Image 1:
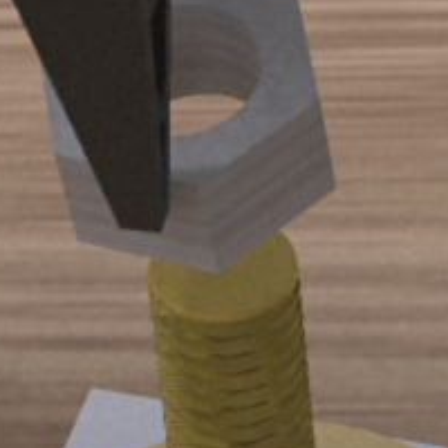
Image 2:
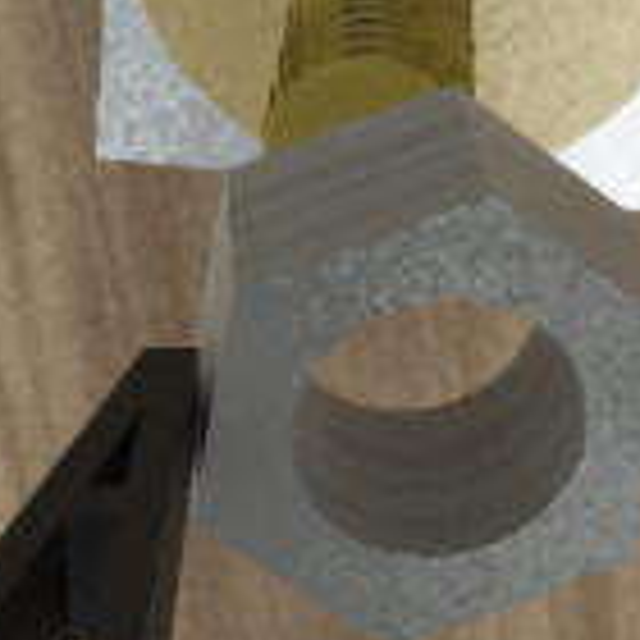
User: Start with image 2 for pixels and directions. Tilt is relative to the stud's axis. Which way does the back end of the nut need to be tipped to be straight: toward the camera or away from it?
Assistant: The back end needs to be tipped toward the camera.
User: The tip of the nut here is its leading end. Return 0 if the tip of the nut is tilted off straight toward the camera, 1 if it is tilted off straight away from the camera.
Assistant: 0
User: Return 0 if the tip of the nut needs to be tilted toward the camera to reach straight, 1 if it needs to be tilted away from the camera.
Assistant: 1
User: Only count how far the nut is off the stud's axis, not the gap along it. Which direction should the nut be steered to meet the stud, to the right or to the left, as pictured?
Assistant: It should be steered to the left.
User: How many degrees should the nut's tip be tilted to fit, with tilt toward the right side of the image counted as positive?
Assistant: 8°
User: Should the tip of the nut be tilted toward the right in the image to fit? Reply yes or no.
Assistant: yes
